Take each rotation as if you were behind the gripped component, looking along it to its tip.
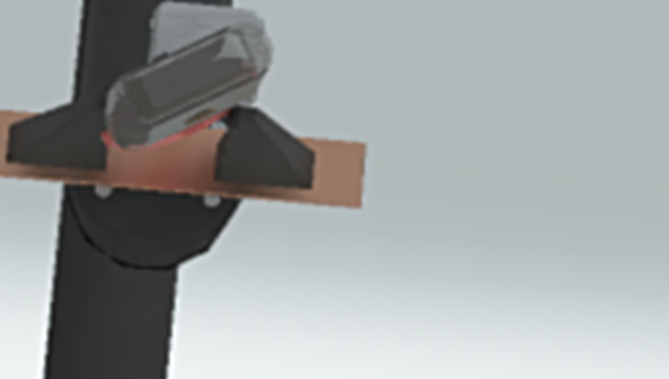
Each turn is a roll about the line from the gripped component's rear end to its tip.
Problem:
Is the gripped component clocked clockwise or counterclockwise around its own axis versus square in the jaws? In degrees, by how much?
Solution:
Clockwise, 31°
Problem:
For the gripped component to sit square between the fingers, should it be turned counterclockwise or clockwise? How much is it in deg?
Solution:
Counterclockwise, 31°
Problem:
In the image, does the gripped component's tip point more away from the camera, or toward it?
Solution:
Toward
